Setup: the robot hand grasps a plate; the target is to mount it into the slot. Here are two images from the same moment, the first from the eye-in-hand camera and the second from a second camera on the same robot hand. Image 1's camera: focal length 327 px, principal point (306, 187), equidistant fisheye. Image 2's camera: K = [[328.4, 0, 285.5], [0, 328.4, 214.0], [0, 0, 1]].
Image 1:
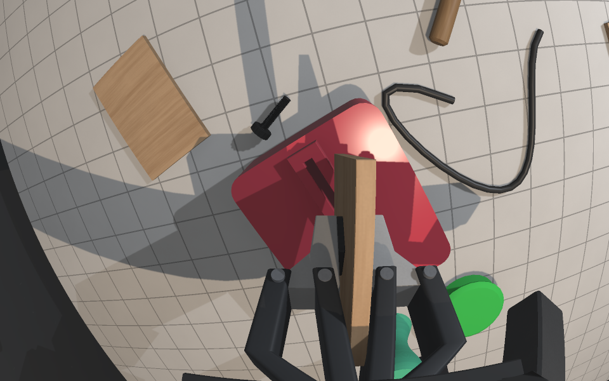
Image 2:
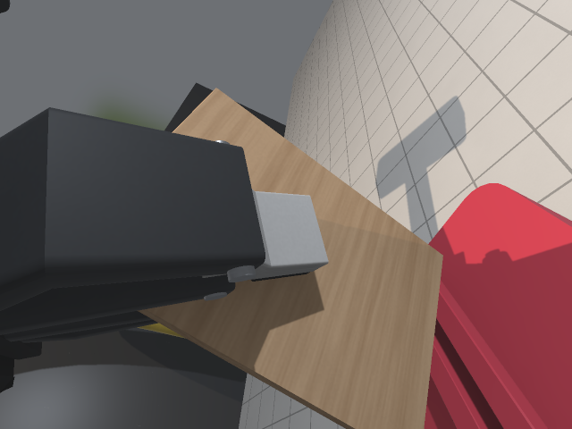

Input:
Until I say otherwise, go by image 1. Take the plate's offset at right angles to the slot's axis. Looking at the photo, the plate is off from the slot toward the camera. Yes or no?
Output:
Yes

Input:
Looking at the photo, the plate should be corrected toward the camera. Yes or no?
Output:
No

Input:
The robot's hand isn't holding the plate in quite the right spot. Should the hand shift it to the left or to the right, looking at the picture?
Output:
It should shift it to the left.

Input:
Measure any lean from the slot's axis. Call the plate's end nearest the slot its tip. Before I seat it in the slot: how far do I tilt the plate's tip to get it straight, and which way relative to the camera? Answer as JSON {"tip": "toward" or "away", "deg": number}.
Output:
{"tip": "toward", "deg": 12.5}

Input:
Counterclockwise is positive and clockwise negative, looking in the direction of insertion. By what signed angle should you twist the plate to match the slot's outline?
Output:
+31.5°

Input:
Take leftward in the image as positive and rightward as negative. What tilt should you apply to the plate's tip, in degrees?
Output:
-3.8°

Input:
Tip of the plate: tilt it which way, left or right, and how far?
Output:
3.8° to the right
